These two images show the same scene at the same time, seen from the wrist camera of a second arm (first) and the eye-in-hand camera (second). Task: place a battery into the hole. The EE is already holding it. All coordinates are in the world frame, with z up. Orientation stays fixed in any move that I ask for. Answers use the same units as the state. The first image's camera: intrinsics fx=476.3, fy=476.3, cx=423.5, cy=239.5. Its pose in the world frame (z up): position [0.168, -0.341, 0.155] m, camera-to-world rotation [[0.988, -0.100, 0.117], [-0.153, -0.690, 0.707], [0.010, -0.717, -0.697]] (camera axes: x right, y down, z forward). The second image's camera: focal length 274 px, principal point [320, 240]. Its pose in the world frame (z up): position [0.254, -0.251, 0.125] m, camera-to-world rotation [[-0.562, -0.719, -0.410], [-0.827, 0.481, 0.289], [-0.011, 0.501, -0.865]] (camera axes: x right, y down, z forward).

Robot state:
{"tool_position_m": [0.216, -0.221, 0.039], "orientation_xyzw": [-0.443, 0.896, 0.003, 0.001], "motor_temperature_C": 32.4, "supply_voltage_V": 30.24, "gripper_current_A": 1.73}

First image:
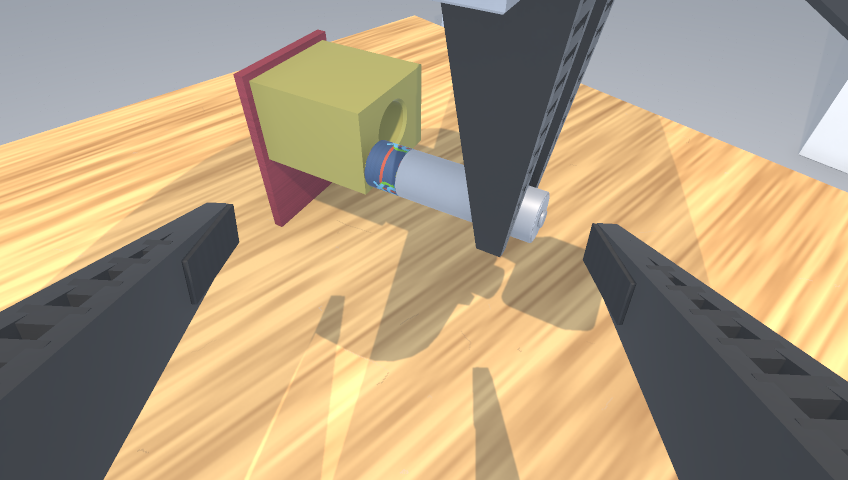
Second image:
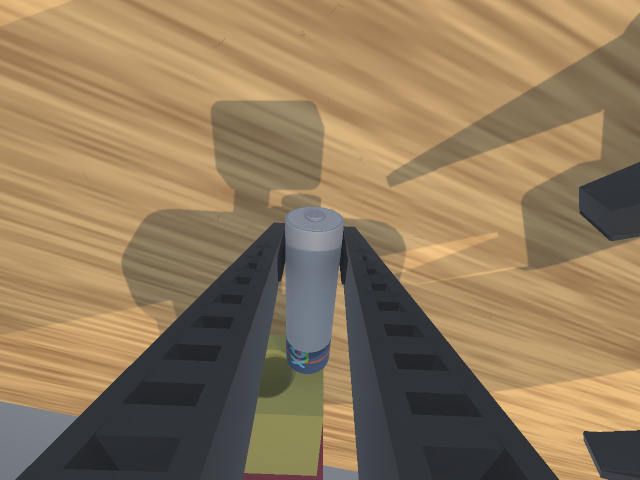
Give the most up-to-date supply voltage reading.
30.24 V

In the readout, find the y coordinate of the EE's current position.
-0.221
